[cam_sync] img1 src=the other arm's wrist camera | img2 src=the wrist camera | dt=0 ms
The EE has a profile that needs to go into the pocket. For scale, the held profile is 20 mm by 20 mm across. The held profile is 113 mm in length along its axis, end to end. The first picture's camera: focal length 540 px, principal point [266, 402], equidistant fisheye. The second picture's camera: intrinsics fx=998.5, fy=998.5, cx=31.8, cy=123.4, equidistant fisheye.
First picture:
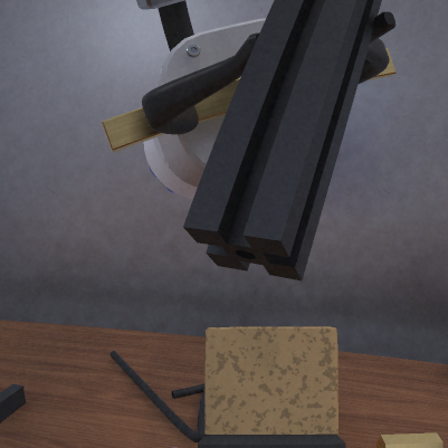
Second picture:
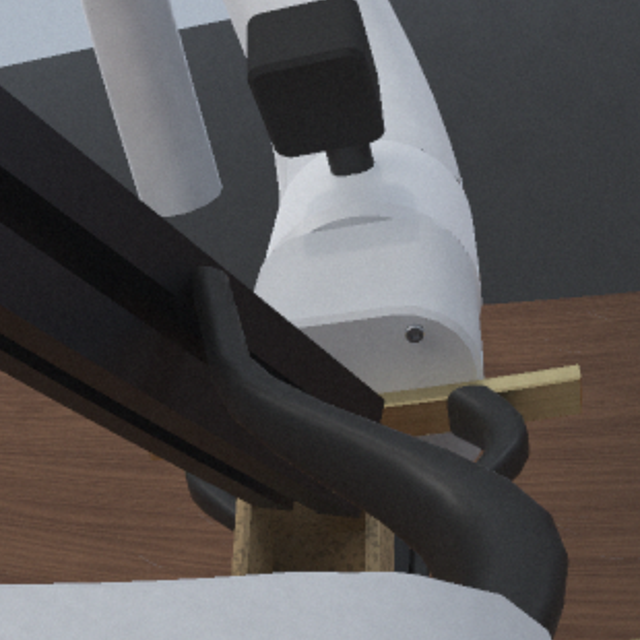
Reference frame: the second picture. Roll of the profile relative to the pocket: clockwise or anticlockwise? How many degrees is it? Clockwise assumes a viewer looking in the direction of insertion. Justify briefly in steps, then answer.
Across its leading end, its midline runs from [305, 512] to [332, 398]
Matched to the pocket, that would run from [319, 512] to [319, 400]
So it's rolled about 15° clockwise
Answer: clockwise, 15°

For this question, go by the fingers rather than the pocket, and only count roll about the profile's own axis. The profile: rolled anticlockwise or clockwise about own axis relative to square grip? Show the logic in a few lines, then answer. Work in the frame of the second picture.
Across its leading end, its midline runs from [305, 512] to [332, 398]
Square in the fingers, that would run from [328, 509] to [310, 402]
So it's rolled about 24° clockwise
Answer: clockwise

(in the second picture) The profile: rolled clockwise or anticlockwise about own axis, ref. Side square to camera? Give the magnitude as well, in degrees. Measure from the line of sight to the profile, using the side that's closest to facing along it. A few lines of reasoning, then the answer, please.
Across its leading end, its midline runs from [305, 512] to [332, 398]
Square to the camera, that would run from [285, 505] to [352, 404]
So it's rolled about 24° anticlockwise
Answer: anticlockwise, 24°

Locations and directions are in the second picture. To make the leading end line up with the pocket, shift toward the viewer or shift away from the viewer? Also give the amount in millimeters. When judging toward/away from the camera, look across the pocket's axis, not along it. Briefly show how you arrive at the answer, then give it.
The second picture: leading end at [319, 455], pocket at [304, 553]
The first picture: leading end at [245, 254], pocket at [271, 336]
Let g be the gap along the axis, d the offset away from the second picture's camera, and s the offset to the right in the second picture
s ≈ 10.3 mm
In the second picture it looks 12.5 mm out along the axis: 0.37 g + 0.93 d - 0.07 s = 12.5
In the first picture it looks 16.6 mm out along the axis: 0.99 g + 0.13 d + 0.07 s = 16.6
Solving: g = 15.0 mm, d = 8.3 mm
Answer: toward, 8.3 mm

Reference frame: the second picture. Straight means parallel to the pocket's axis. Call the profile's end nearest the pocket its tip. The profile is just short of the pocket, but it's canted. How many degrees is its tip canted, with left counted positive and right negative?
-16°

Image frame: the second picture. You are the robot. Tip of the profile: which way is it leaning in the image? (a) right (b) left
a

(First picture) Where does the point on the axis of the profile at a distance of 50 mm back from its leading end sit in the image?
[306, 70]

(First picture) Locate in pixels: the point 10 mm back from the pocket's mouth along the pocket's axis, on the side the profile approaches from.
[271, 291]

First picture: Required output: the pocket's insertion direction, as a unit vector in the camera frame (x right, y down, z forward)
[0.00, 1.00, -0.02]

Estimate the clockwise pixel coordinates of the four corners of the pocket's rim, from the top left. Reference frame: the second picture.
[250, 502], [364, 493], [363, 607], [242, 613]

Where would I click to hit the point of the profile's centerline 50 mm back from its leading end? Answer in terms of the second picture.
[142, 339]

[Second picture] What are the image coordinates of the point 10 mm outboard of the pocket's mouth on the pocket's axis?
[293, 535]

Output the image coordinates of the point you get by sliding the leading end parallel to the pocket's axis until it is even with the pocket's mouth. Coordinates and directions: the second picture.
[335, 487]

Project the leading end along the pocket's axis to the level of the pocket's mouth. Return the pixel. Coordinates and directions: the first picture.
[245, 327]

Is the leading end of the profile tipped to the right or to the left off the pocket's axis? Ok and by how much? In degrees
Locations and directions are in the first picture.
left, 16°

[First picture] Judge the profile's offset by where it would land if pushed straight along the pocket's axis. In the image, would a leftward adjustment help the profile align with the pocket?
No

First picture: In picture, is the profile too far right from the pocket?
No
